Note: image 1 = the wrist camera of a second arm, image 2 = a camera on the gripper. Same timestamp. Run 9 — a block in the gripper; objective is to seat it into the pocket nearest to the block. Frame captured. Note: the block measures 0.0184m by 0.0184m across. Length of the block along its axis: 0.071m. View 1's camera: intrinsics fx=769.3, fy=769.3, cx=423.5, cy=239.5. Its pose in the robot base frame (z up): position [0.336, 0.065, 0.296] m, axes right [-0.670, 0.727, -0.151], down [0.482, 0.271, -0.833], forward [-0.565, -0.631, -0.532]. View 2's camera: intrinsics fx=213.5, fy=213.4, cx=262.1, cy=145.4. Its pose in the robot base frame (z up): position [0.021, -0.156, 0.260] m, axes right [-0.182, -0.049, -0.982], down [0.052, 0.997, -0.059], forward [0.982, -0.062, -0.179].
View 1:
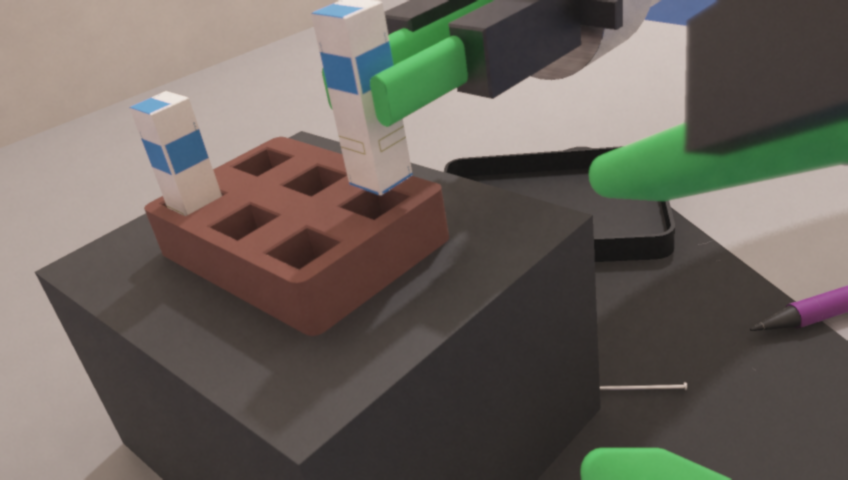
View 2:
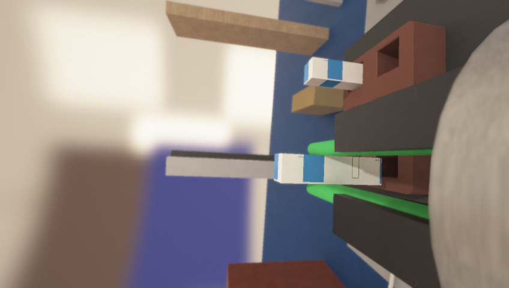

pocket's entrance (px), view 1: [374, 200]
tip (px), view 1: [381, 180]
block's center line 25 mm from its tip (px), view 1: [369, 124]
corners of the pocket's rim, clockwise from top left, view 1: [339, 205], [375, 183], [410, 194], [374, 218]
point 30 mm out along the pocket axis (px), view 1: [360, 135]
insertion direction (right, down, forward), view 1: [0.15, 0.83, 0.53]
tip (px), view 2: [372, 170]
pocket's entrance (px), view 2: [385, 163]
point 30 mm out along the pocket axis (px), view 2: [348, 161]
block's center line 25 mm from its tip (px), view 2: [340, 169]
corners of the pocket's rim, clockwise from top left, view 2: [375, 148], [397, 147], [396, 179], [374, 176]
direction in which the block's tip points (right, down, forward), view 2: [0.98, 0.05, 0.18]
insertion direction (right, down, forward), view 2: [0.98, 0.06, 0.18]
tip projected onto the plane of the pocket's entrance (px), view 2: [385, 171]
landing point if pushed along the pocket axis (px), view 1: [385, 203]
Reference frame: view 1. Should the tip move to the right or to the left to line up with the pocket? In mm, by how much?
4.2 mm left
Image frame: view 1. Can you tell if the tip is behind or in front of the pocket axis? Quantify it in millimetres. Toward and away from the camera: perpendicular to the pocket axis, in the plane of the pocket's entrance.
4.4 mm in front
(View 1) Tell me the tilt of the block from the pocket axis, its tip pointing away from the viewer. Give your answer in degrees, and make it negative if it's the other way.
0
